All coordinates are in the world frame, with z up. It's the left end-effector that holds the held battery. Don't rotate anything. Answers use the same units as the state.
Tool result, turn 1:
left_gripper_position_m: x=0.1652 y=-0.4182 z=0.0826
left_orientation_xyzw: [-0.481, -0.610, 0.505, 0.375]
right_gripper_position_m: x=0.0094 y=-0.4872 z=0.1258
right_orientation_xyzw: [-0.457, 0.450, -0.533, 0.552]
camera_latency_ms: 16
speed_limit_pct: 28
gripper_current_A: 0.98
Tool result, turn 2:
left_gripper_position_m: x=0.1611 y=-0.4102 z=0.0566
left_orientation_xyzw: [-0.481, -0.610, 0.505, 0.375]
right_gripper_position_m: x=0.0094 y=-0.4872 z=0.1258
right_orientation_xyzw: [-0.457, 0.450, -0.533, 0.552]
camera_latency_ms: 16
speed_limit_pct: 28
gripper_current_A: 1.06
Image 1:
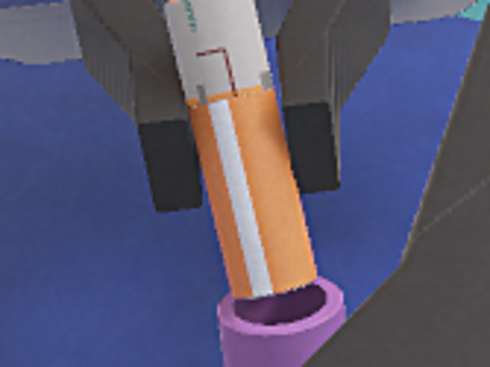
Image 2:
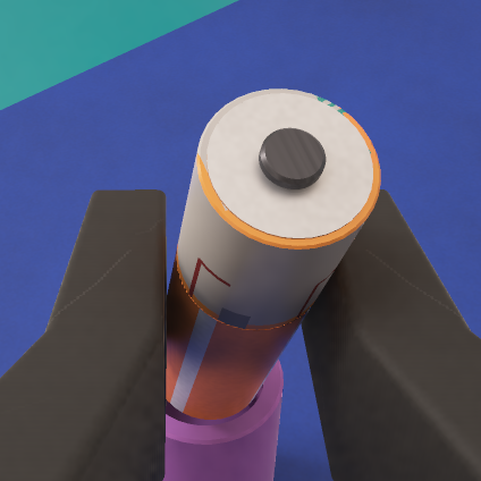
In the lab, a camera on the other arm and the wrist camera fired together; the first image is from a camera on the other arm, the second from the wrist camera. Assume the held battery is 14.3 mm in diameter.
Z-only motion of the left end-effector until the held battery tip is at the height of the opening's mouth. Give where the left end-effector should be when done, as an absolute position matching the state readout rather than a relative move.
x=0.1611 y=-0.4102 z=0.0542
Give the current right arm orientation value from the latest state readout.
[-0.457, 0.450, -0.533, 0.552]
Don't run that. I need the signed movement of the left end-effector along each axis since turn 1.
x=-0.0041 y=0.0080 z=-0.0260
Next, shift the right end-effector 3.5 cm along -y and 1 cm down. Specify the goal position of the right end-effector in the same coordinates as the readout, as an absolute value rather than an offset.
x=0.0094 y=-0.5222 z=0.1158
